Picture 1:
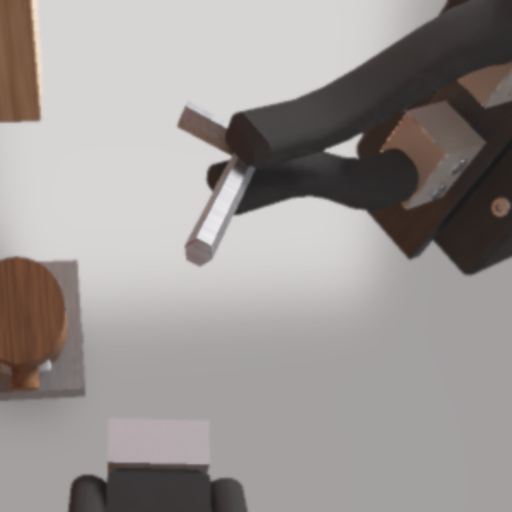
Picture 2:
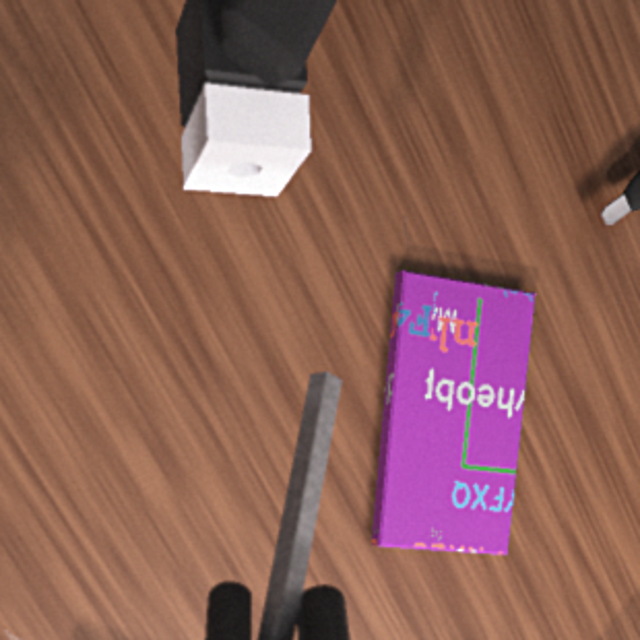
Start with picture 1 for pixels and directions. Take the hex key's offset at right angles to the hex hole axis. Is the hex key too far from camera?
No
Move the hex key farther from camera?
Yes
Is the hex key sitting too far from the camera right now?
No
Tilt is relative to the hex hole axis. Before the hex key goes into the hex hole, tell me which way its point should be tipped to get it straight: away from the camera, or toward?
Away
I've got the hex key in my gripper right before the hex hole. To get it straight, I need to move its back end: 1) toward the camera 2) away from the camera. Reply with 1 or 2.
1
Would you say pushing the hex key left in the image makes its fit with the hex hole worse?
No
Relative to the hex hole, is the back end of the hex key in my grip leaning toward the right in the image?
Yes
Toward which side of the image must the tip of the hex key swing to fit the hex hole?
Right
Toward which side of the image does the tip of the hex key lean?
Left
